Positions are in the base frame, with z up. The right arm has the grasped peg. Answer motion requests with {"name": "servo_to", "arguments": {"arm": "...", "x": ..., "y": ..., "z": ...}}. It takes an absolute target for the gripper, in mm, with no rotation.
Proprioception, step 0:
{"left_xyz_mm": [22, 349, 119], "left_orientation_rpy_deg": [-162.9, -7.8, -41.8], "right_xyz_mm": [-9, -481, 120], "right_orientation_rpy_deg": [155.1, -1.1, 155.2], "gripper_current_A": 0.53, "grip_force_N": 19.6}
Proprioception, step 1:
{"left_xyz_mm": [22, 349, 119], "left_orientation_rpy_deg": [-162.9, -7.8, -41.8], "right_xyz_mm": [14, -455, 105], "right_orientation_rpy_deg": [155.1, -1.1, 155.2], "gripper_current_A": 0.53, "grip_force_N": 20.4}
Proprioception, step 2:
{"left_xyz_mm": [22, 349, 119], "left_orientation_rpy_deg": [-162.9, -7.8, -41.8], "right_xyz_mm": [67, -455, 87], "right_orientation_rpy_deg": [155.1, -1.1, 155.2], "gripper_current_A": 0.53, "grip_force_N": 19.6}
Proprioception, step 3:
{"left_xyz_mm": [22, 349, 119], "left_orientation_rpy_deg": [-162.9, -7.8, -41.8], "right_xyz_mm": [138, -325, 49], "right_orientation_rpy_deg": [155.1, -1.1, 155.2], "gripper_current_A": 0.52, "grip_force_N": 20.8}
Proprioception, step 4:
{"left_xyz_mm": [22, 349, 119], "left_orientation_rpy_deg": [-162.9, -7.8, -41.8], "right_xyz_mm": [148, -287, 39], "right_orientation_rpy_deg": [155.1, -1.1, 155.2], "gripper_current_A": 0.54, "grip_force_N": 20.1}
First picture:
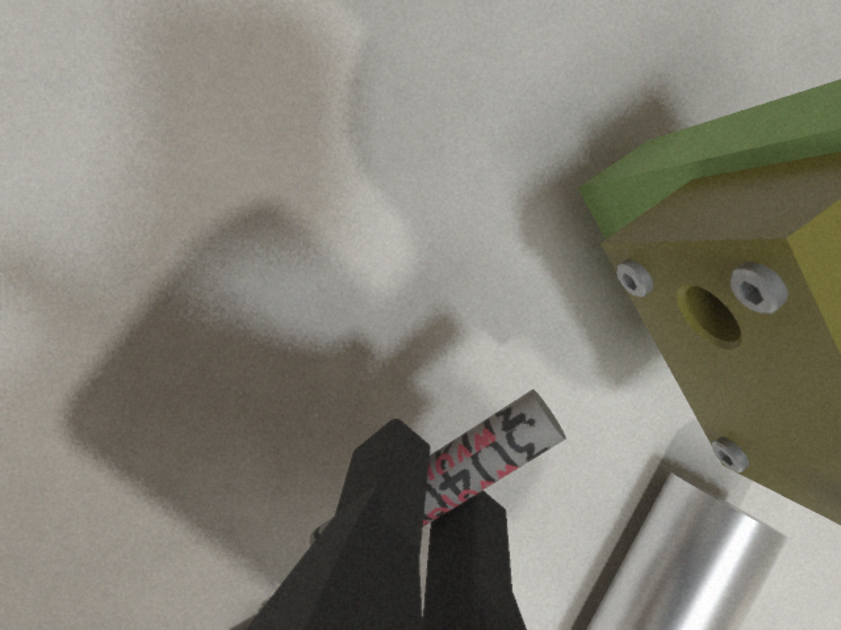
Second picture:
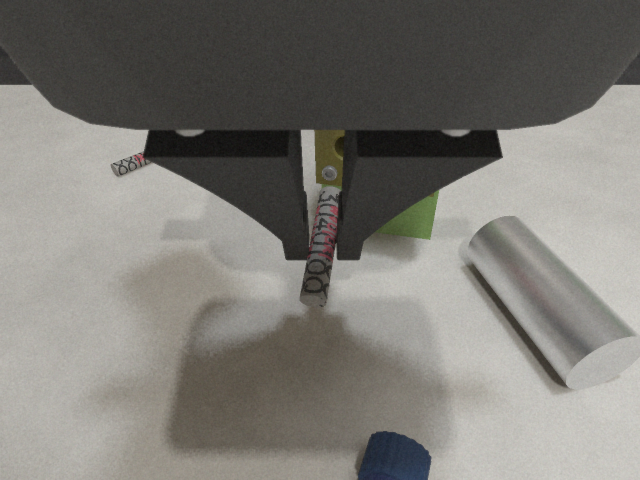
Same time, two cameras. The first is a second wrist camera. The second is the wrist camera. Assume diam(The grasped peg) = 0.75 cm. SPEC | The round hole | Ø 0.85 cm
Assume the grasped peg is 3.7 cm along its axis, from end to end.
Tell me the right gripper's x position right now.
148 mm
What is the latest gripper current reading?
0.54 A
